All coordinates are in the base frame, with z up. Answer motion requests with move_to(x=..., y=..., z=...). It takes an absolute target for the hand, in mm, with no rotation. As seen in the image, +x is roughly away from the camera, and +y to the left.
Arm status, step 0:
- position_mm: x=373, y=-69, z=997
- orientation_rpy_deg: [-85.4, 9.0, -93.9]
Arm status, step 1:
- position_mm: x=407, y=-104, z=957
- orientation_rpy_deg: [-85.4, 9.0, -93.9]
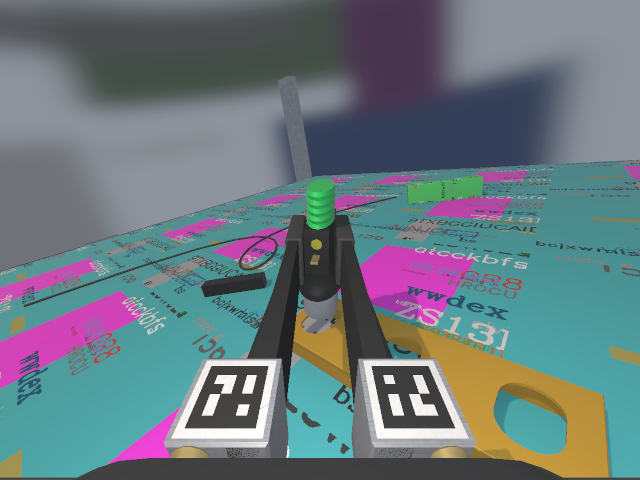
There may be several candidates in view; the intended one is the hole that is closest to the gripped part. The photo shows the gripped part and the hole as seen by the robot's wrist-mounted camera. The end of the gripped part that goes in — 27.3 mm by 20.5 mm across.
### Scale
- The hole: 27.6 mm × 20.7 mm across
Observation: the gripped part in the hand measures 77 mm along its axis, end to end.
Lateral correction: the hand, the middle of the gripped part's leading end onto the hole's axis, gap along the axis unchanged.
move_to(x=406, y=-102, z=957)
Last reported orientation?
[-85.4, 9.0, -93.9]
